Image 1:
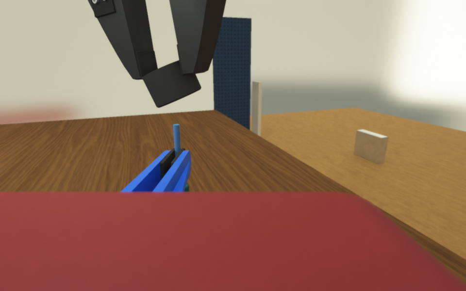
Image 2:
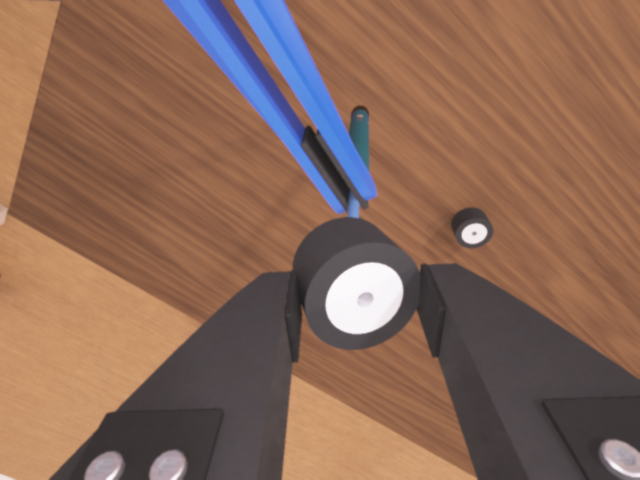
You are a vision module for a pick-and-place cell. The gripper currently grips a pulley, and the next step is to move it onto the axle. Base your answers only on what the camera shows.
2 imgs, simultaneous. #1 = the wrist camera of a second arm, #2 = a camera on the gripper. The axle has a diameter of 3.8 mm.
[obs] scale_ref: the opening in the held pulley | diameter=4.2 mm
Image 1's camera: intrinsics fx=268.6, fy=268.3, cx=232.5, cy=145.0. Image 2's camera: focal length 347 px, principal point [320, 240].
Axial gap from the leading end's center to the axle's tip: 15.7 mm

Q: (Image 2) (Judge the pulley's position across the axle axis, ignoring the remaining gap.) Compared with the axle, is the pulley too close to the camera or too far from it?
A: Too far

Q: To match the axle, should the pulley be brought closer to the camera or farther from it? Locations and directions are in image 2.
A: Closer
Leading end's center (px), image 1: [179, 98]
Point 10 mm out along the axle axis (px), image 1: [175, 108]
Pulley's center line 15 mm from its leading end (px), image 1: [168, 74]
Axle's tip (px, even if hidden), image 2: [352, 228]
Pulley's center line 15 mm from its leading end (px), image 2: [360, 291]

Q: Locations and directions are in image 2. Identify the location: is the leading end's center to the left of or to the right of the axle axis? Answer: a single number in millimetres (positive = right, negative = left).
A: -2.0
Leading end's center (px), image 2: [342, 264]
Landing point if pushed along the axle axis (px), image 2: [345, 234]
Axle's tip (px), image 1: [176, 124]
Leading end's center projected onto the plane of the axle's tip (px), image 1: [181, 124]

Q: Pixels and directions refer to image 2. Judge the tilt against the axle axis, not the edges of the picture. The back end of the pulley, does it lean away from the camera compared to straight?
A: No

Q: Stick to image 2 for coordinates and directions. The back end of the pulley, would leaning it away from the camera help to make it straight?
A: Yes
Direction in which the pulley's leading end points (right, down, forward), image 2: [-0.23, -0.37, 0.90]
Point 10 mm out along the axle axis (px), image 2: [350, 246]
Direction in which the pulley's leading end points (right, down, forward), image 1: [0.39, 0.88, 0.27]

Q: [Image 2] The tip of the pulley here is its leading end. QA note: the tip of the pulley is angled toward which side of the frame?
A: Left

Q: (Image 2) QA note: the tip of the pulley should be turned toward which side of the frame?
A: Right

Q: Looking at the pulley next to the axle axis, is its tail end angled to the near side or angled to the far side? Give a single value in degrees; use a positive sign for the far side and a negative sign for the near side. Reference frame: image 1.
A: 6

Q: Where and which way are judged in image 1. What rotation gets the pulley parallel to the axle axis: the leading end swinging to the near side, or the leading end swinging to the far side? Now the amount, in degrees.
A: Far side, 6°
